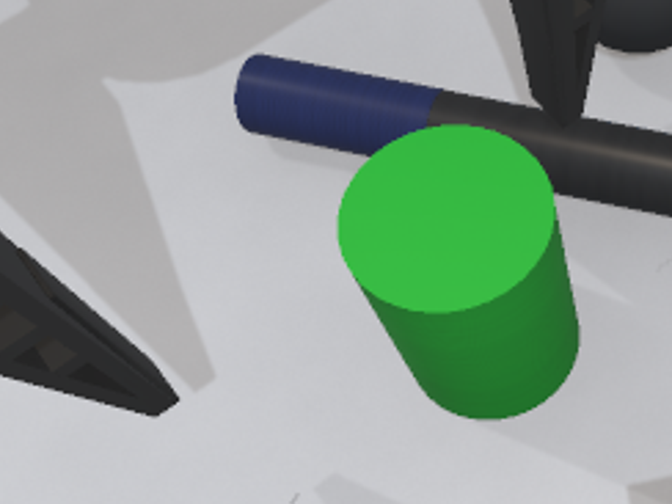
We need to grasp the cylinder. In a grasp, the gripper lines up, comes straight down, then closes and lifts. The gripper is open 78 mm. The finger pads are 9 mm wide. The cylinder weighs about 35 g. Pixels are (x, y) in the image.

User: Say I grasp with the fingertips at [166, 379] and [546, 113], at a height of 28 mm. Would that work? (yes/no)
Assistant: no
